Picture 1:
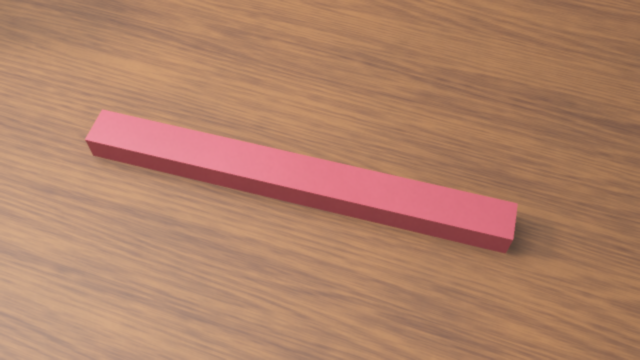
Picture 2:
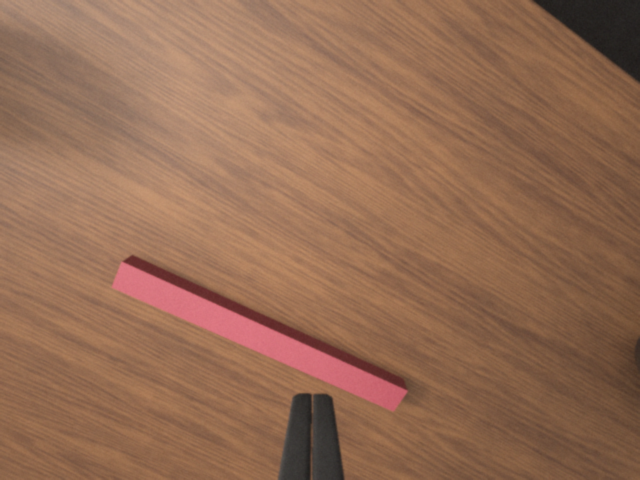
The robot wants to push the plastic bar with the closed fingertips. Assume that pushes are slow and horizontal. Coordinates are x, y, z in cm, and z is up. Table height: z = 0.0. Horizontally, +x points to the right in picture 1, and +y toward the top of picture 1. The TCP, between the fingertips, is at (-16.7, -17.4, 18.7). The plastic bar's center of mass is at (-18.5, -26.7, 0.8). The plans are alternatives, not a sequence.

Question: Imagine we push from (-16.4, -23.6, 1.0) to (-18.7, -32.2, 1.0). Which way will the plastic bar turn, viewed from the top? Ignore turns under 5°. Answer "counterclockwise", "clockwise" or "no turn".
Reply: clockwise

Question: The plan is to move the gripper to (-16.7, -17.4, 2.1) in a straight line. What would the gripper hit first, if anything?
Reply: Nothing

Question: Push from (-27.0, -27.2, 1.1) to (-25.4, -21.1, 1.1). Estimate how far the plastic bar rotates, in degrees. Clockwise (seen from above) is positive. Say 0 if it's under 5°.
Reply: 21

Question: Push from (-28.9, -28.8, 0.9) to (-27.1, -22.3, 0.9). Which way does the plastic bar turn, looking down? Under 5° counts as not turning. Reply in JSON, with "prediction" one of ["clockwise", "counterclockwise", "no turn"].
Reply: {"prediction": "clockwise"}

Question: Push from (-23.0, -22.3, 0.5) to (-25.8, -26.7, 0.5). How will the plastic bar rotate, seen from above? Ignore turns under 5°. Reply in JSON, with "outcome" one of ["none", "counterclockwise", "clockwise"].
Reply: {"outcome": "counterclockwise"}

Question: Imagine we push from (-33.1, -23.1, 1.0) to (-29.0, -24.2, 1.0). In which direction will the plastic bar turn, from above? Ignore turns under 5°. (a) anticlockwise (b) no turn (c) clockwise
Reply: b

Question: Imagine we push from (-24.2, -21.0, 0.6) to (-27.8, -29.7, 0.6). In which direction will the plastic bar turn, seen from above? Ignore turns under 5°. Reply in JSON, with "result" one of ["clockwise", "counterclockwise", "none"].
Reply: {"result": "counterclockwise"}

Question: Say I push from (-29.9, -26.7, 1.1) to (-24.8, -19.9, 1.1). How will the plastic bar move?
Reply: It slides, and turns clockwise by about 25° (seen from above).

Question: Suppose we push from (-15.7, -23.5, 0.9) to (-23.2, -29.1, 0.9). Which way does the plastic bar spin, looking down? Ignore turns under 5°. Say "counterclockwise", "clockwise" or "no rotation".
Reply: counterclockwise

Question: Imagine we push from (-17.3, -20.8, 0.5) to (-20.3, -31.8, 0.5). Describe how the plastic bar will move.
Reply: It slides, and turns counterclockwise by about 30° (seen from above).

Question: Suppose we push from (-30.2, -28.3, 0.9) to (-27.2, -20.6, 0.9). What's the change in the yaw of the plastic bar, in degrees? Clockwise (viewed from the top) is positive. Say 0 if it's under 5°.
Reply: 19

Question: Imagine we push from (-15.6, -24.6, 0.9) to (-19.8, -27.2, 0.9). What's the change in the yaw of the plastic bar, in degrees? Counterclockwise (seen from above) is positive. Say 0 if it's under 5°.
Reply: 0

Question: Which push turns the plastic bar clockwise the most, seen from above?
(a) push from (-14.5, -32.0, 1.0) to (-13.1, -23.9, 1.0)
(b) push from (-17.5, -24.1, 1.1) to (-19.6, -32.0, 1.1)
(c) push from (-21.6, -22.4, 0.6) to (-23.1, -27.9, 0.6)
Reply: (b)
